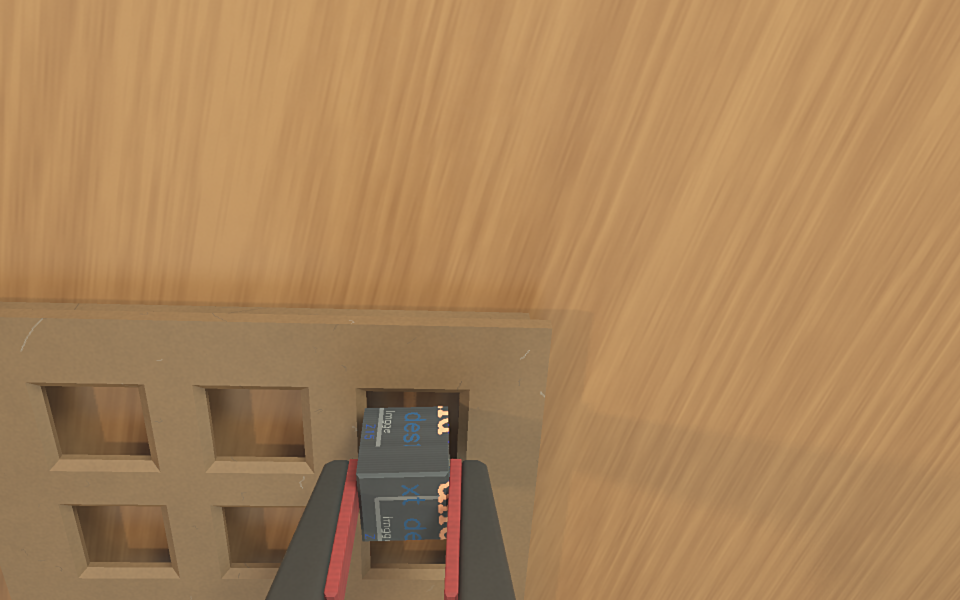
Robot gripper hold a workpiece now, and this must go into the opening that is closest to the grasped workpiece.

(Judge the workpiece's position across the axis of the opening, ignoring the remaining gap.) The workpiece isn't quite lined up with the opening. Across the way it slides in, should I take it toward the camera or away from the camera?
toward
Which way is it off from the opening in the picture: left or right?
Left
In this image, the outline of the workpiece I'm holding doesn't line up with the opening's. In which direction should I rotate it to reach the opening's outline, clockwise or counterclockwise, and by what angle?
Clockwise, 2.7°.
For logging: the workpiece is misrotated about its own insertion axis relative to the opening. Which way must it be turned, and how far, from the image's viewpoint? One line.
clockwise 2.7 degrees
